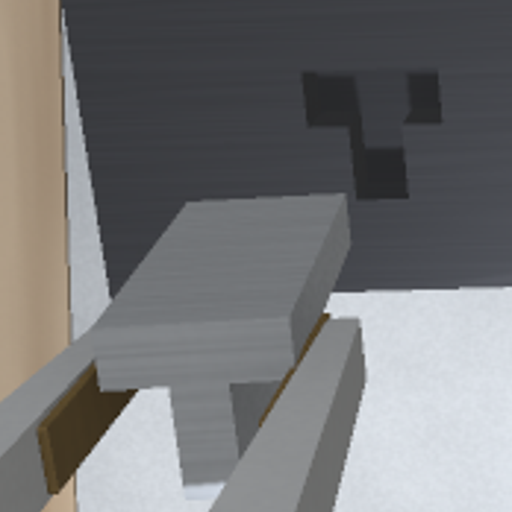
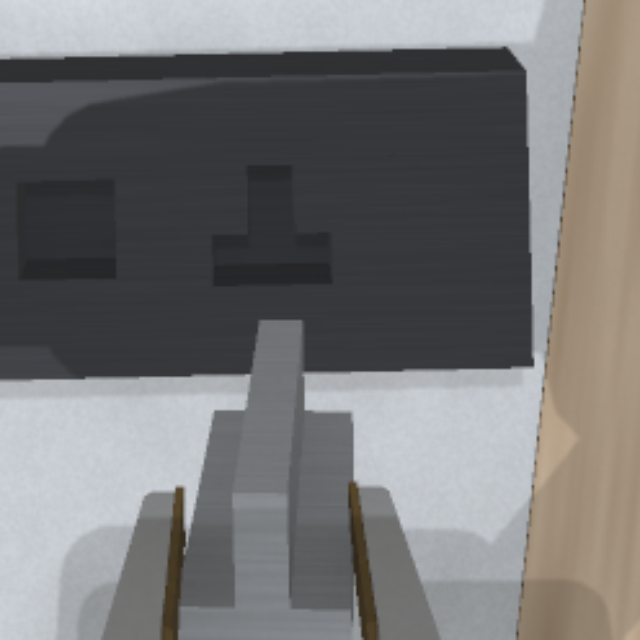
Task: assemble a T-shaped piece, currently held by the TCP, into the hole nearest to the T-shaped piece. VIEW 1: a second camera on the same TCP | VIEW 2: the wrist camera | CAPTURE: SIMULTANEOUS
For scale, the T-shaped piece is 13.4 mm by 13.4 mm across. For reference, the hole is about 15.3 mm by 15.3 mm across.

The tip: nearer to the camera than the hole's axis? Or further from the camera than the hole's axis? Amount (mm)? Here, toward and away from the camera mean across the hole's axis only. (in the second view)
0.2 mm further

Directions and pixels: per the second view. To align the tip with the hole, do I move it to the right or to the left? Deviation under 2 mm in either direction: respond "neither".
neither

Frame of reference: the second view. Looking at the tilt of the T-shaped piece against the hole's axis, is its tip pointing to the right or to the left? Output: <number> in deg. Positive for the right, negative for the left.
+4

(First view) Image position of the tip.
(275, 270)

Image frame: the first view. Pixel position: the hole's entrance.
(376, 135)

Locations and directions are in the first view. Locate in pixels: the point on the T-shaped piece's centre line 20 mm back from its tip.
(231, 357)

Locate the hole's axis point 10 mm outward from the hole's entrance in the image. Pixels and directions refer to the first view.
(358, 160)

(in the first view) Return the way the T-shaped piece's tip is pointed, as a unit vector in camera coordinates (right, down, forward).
[-0.07, -0.31, 0.95]

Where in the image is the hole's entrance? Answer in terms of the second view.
(271, 225)

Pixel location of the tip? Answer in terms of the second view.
(282, 389)

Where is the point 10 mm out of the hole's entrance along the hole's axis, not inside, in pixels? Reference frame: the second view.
(272, 253)

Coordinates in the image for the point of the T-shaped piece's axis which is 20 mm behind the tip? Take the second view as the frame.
(270, 505)

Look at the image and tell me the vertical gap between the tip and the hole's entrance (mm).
44.9

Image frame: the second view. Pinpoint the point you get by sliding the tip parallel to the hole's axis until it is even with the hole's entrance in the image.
(274, 226)

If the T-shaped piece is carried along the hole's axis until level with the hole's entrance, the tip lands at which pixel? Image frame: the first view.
(372, 133)
